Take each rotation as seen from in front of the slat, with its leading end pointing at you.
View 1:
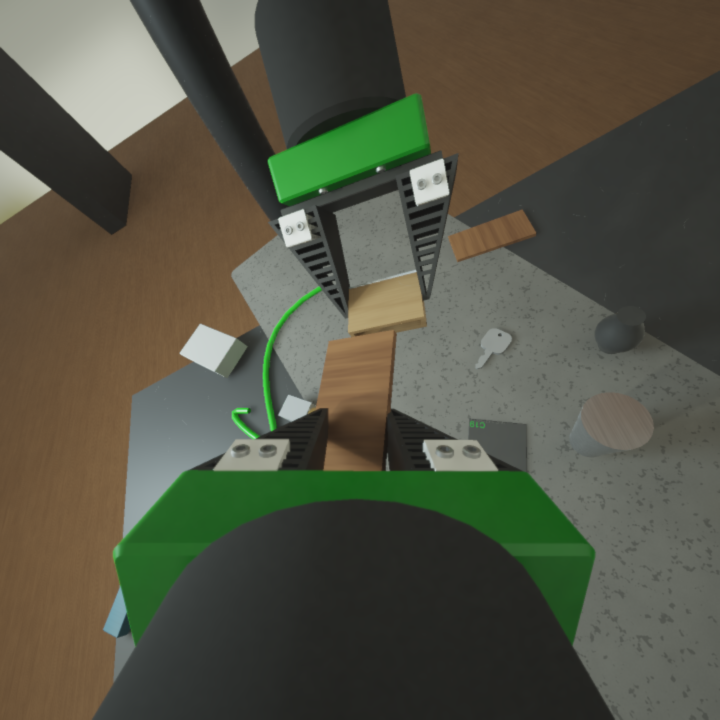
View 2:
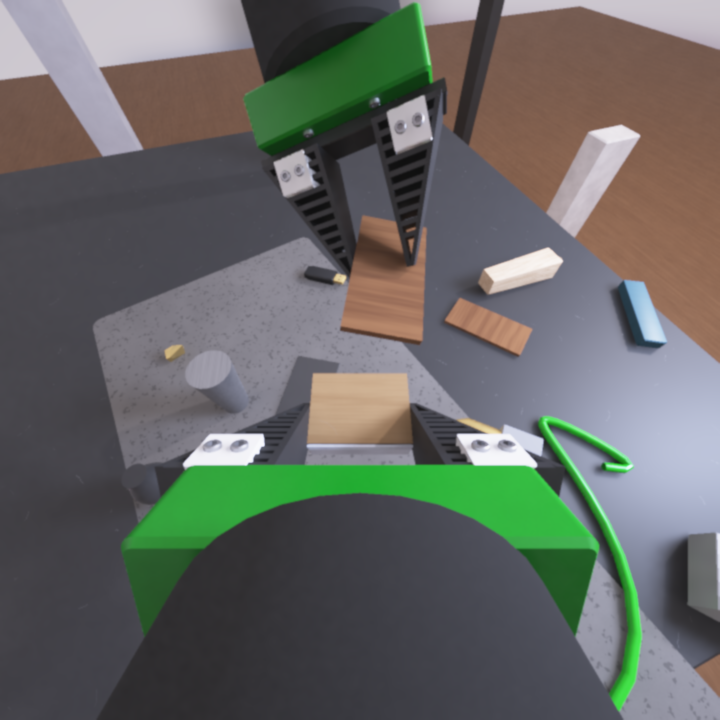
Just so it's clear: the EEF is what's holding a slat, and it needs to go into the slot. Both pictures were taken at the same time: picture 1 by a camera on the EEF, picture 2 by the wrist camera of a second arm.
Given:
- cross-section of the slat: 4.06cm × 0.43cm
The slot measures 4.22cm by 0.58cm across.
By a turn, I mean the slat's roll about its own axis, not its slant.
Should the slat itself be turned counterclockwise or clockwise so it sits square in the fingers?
Counterclockwise

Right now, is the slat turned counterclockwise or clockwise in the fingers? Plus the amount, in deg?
Clockwise, 28.6°
